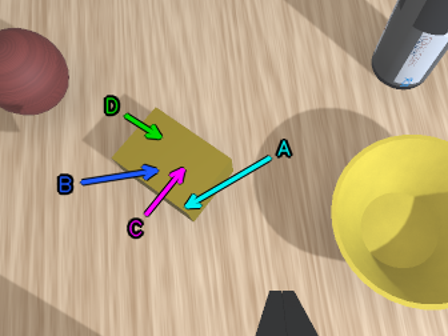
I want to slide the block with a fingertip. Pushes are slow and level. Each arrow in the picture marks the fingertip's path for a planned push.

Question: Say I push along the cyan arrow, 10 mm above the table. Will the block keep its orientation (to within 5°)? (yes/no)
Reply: no

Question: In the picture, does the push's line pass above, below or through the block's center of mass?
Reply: Below it

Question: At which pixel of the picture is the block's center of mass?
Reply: [174, 164]

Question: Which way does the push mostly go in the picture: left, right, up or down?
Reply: left

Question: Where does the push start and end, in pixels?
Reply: From [269, 158] to [187, 206]
